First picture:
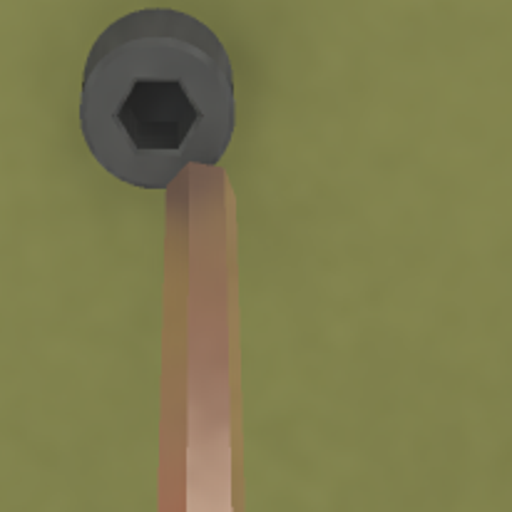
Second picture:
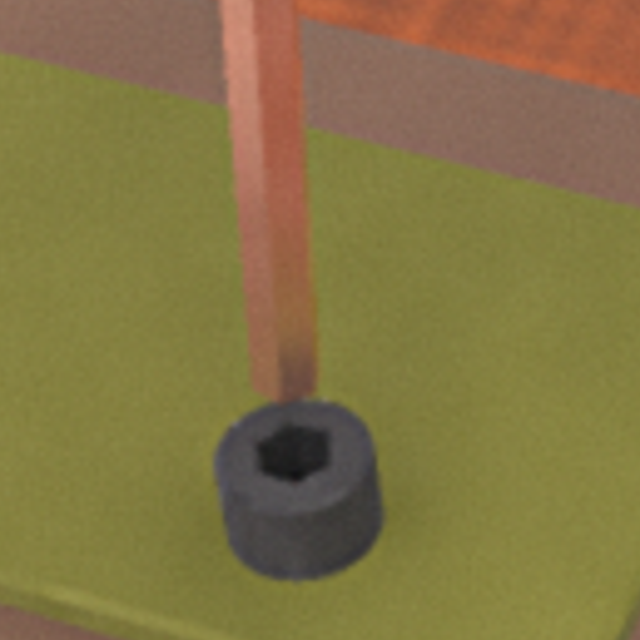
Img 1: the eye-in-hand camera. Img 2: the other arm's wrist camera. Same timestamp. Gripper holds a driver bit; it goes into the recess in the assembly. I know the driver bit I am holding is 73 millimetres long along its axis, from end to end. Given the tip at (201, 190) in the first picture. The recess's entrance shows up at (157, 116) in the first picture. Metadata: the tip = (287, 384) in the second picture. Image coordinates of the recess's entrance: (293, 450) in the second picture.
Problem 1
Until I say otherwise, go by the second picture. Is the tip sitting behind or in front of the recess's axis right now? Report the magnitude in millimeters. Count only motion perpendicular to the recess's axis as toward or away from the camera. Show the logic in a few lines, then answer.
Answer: The second picture: tip at (287, 384), recess at (293, 450)
The first picture: tip at (201, 190), recess at (157, 116)
Let g be the gap along the axis, d the offset away from the second picture's camera, and s the offset to the right in the second picture
s ≈ 0.3 mm
In the second picture it looks 3.9 mm out along the axis: 0.7 g + 0.72 d = 3.9
In the first picture it looks 2.7 mm across the axis (right is positive): 0.58 d - 0.82 s = 2.7
Solving: g = 0.3 mm, d = 5.1 mm
Final answer: 5.1 mm behind
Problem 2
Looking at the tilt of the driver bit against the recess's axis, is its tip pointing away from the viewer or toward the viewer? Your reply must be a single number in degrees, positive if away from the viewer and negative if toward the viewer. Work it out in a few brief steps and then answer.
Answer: If it were straight, the driver bit would be seen about 45° from end-on
It's seen about 51° from end-on
Its rear end leans 51 - 45 = 6° away from the viewer, so its tip points toward the viewer
Final answer: -6
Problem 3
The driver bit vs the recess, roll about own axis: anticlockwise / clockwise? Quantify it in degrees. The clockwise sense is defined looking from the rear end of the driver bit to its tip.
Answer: 11° clockwise
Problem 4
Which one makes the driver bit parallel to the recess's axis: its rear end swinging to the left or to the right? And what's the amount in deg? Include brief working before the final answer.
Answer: Tip at (287, 384)
20 mm back along its center line: (266, 104)
If it were straight, that would be at (243, 127)
The difference has a component of 27.0 px to the right
At about 18.44 px/mm, that's 27.0 / 18.44 = 1.5 mm
Its rear end leans asin(1.5 / 20) = 4° that way, so its tip points to the left
Final answer: 4° left
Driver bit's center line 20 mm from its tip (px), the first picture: (201, 368)
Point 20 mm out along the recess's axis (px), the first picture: (155, 246)
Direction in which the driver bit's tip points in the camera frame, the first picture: [0.00, -0.65, 0.76]
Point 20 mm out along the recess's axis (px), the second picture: (249, 194)
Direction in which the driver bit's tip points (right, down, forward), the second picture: [-0.04, 0.79, 0.62]
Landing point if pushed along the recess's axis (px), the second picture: (287, 388)
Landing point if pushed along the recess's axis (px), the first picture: (201, 188)
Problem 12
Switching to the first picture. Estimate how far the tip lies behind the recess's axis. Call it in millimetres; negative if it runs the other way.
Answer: +4.5
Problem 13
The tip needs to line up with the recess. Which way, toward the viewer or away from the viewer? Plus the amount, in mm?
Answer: 4.5 mm toward
